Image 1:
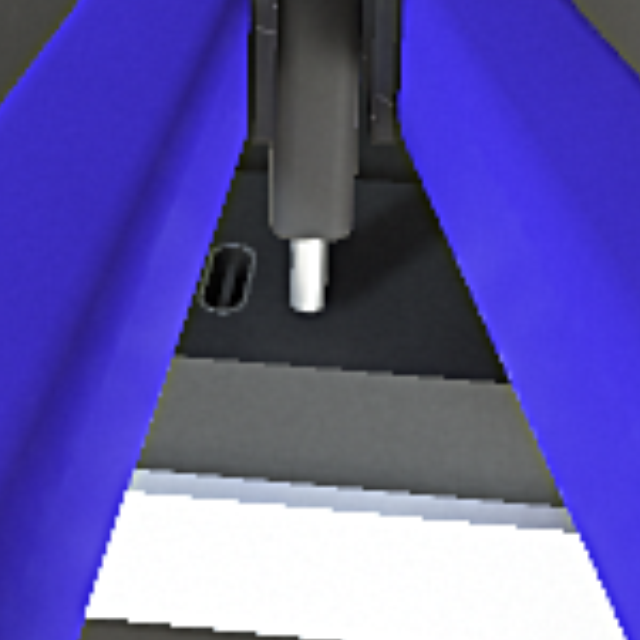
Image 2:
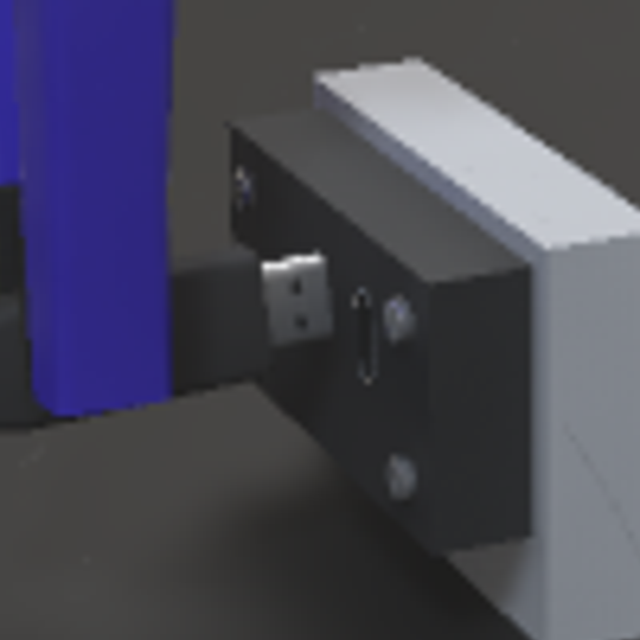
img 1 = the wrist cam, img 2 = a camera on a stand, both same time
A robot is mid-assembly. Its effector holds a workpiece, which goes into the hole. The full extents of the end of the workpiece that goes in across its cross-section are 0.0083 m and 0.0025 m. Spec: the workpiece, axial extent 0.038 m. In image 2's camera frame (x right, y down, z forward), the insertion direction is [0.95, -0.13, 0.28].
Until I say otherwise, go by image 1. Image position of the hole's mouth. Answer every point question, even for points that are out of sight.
(228, 277)
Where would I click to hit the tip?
(306, 285)
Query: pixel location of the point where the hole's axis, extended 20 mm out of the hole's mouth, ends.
(229, 42)
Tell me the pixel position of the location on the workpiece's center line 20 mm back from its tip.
(315, 39)
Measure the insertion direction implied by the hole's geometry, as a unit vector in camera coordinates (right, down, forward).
[-0.01, 0.92, 0.40]
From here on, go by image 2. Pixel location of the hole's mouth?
(365, 336)
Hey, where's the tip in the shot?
(326, 294)
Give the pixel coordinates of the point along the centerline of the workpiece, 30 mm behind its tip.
(28, 360)
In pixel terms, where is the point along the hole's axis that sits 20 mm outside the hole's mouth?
(165, 370)
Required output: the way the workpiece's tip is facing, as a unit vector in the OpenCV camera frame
[0.95, -0.18, 0.26]
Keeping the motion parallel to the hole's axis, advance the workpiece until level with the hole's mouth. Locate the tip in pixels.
(339, 292)
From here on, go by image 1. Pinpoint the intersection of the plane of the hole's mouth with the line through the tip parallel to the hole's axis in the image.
(306, 299)
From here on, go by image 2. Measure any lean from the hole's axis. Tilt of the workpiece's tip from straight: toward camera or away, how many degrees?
Toward, 2°
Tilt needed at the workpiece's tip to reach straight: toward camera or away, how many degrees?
Away, 2°
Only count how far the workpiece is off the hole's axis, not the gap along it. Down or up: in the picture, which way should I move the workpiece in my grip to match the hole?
down
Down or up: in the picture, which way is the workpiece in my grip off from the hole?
up
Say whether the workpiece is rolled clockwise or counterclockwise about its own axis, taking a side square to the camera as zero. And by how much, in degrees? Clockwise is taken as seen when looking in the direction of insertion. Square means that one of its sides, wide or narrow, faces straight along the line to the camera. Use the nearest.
Can't tell exactly from this view: somewhere between 28° clockwise and 7° counterclockwise. I'd look again from closer, or from another side.
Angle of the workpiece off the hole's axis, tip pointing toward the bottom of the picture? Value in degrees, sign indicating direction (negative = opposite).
-3
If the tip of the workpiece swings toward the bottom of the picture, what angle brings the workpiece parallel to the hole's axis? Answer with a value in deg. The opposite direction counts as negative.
+3
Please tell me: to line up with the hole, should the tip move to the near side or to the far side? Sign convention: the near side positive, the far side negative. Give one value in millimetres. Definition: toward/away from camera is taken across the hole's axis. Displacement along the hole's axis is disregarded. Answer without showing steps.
+5
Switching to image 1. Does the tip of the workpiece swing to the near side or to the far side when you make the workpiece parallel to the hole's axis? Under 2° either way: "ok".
Far side
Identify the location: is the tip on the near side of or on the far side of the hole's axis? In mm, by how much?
Near side, 3 mm
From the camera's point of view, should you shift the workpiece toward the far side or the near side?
The far side
